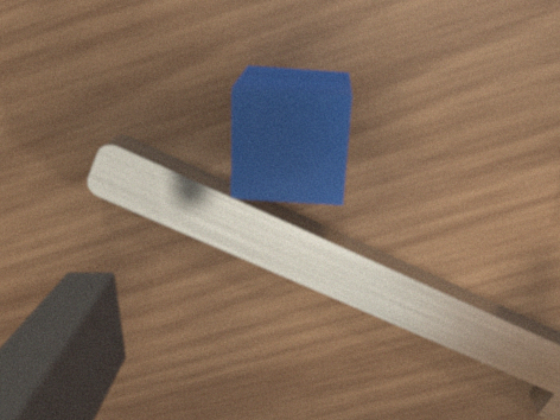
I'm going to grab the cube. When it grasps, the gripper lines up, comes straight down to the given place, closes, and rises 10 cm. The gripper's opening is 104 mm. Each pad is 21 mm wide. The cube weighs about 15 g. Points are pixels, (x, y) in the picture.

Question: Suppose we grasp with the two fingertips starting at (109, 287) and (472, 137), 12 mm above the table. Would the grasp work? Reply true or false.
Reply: false
